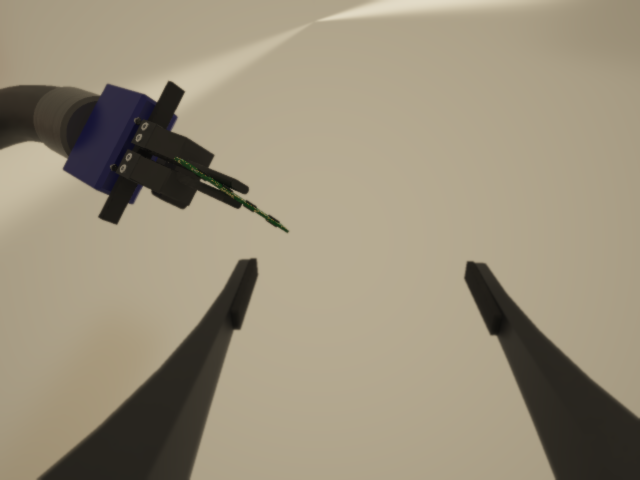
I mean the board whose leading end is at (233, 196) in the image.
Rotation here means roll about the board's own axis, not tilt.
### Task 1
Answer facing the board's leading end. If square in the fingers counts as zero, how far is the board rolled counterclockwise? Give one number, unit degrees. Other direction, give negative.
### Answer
-7
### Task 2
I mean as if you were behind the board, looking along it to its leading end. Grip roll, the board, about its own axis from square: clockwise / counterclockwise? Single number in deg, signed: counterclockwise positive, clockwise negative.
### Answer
7
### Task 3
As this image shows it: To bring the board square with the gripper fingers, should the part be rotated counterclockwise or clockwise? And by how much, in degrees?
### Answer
7 degrees counterclockwise
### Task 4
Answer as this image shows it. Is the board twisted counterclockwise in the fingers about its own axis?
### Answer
No
